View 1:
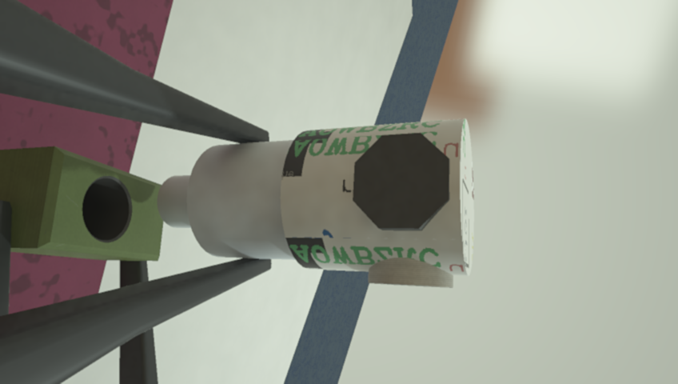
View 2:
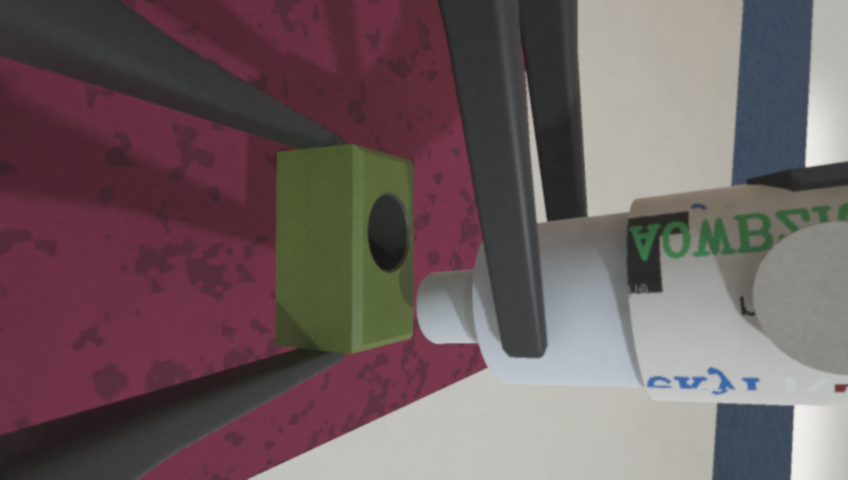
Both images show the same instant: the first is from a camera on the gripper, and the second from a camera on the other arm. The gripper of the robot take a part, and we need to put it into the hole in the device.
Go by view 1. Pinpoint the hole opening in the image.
(108, 209)
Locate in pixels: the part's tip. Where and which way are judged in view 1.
(175, 201)
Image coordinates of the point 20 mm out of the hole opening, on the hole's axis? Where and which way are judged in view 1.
(164, 208)
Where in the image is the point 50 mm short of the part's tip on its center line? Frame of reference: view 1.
(306, 199)
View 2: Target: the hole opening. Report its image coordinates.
(390, 232)
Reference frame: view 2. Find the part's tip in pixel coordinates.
(433, 307)
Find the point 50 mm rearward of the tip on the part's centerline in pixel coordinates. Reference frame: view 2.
(637, 297)
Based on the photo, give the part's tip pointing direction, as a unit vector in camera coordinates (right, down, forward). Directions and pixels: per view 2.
[-0.86, 0.10, 0.50]
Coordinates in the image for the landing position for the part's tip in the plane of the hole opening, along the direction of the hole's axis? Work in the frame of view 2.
(401, 305)
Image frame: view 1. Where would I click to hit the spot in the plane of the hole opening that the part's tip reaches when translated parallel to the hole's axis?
(151, 202)
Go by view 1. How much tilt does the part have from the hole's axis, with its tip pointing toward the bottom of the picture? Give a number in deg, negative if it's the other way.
0
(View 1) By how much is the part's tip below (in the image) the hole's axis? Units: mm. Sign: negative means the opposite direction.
-2
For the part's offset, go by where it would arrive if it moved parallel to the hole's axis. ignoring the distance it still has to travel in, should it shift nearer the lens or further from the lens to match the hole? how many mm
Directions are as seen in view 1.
nearer the lens, 20 mm
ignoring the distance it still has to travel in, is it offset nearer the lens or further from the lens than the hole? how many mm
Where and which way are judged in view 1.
further from the lens, 20 mm
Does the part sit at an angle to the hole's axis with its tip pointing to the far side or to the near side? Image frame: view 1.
Far side
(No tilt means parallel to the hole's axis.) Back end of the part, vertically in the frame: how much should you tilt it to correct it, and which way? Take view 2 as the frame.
5°, down
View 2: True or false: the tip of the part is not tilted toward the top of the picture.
True
